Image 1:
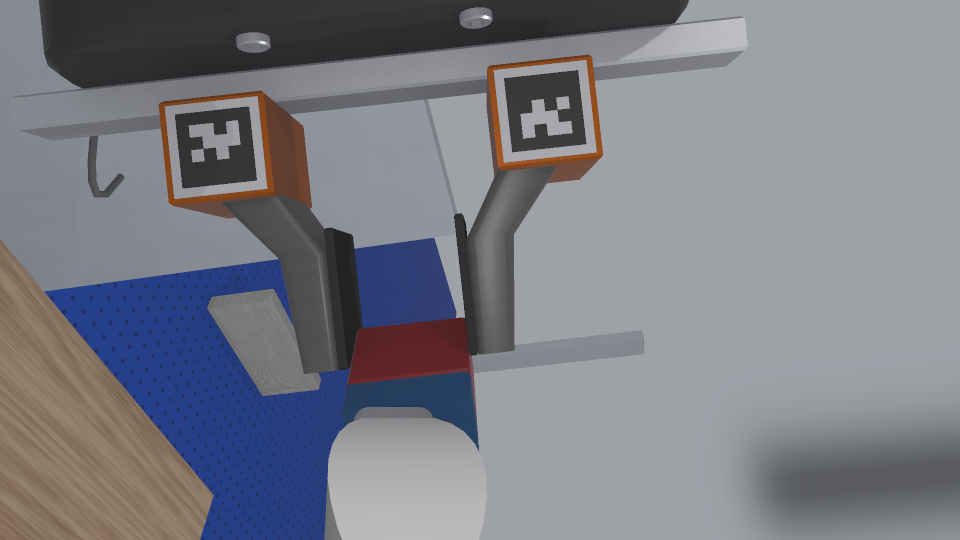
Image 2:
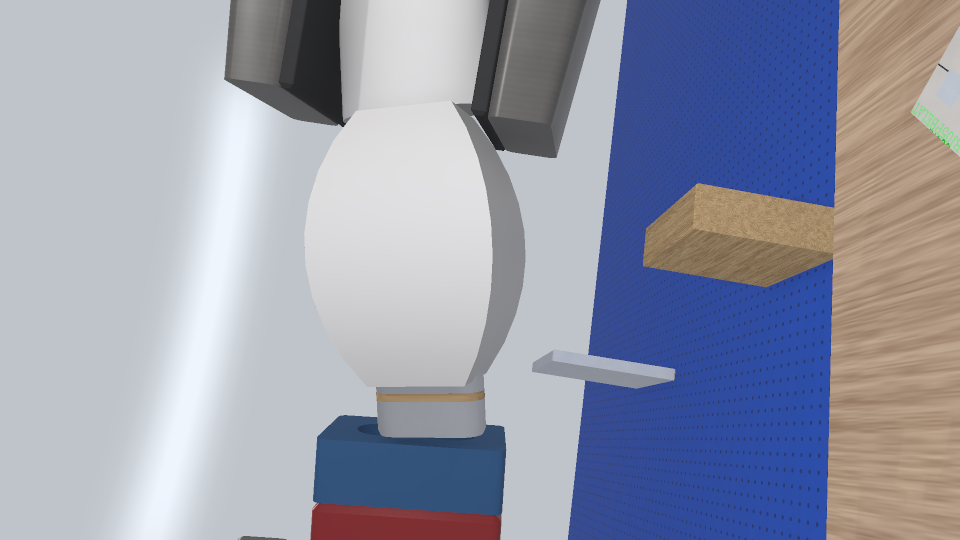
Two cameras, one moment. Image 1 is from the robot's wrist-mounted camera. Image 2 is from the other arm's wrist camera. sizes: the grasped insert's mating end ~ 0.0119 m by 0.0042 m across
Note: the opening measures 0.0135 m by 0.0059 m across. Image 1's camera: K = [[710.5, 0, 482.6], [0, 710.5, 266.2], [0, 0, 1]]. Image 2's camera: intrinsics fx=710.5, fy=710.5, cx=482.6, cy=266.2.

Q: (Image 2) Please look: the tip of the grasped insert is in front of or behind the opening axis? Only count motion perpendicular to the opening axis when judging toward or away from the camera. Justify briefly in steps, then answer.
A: Image 2: tip at [431, 433], opening at [416, 431]
Image 1: tip at [393, 417], opening at [411, 436]
Let g be the gap along the axis, d the offset away from image 2's camera, and s the offset to the right in image 2
s ≈ 1.6 mm
In image 2 it looks -0.1 mm out along the axis: 0.97 g + 0.22 d = -0.1
In image 1 it looks -2.6 mm out along the axis: 0.66 g + 0.73 d + 0.19 s = -2.6
Solving: g = 1.0 mm, d = -4.9 mm
Final answer: in front
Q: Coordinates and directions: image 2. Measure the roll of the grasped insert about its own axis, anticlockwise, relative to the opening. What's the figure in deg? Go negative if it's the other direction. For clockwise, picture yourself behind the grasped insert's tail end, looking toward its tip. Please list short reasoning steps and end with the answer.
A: Across its tip, its midline runs from [382, 432] to [482, 433]
Matched to the opening, that would run from [379, 435] to [483, 431]
So it's rolled about 13° clockwise
Final answer: -13
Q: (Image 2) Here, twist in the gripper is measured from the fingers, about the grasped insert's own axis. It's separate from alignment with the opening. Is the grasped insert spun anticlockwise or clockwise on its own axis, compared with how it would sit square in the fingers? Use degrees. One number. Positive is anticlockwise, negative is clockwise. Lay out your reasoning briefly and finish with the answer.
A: Across its tip, its midline runs from [382, 432] to [482, 433]
Square in the fingers, that would run from [381, 434] to [483, 432]
So it's rolled about 6° clockwise
Final answer: -6
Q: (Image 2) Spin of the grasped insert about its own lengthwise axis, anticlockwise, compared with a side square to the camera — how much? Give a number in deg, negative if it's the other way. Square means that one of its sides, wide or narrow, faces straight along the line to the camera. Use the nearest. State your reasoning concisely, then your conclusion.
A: Across its tip, its midline runs from [382, 432] to [482, 433]
Square to the camera, that would run from [379, 436] to [483, 429]
So it's rolled about 19° clockwise
Final answer: -19
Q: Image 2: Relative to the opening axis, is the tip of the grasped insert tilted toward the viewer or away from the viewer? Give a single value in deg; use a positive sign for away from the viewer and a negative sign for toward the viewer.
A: -1
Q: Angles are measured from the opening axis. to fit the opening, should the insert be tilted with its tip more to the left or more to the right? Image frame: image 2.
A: left
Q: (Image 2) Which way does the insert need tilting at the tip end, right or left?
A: Left
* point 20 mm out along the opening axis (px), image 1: [406, 539]
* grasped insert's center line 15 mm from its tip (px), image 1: [399, 490]
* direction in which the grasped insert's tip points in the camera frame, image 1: [-0.16, -0.46, 0.87]
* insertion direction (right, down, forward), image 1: [-0.05, -0.47, 0.88]
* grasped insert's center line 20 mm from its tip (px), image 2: [423, 246]
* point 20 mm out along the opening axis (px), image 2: [428, 256]
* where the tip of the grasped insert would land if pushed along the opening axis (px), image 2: [431, 443]
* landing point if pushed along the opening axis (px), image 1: [394, 412]
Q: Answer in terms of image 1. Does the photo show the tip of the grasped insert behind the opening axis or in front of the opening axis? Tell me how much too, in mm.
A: 4.4 mm in front
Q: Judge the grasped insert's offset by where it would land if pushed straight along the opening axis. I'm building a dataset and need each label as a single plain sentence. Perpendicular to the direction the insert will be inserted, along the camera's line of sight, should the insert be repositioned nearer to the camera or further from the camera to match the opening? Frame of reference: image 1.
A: It should be repositioned further from the camera.
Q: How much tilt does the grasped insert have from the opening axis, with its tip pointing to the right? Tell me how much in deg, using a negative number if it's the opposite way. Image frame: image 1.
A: -6
